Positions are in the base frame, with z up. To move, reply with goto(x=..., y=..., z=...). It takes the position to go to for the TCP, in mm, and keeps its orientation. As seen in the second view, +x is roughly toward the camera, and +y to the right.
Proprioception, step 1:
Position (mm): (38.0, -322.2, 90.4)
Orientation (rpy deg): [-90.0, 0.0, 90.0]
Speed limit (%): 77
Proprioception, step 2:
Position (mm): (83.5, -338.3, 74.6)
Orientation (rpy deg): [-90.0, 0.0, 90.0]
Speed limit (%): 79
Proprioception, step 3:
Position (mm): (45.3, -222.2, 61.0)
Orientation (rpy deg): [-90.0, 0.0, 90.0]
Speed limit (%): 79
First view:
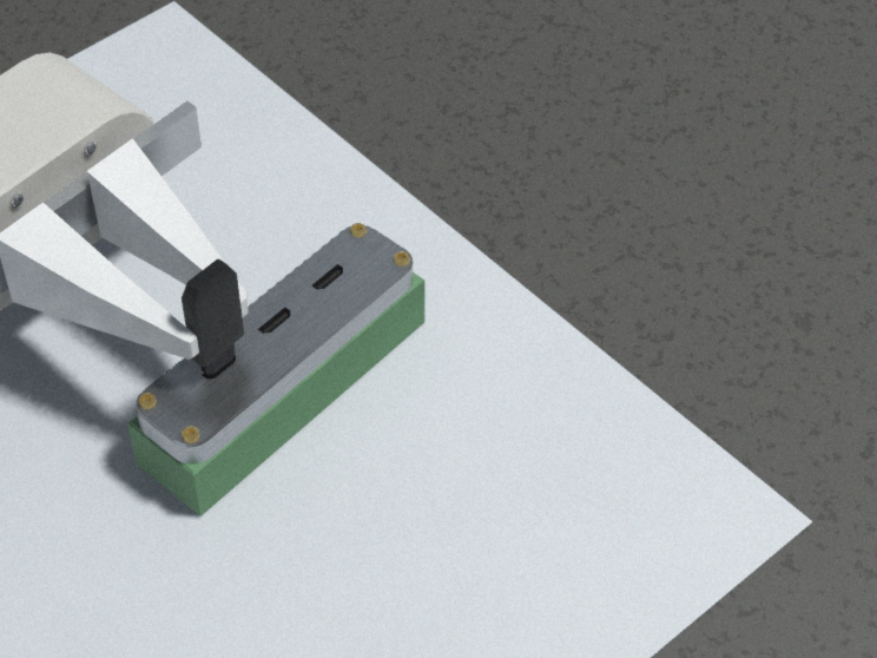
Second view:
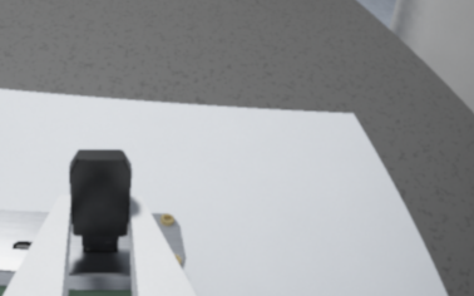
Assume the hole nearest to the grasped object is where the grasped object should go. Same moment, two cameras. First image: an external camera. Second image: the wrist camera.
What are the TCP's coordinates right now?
(45.3, -222.2, 61.0)
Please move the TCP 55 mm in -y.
goto(x=45.3, y=-277.2, z=61.0)
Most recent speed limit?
79%
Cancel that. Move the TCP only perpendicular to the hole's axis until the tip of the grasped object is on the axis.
goto(x=45.4, y=-222.1, z=61.0)
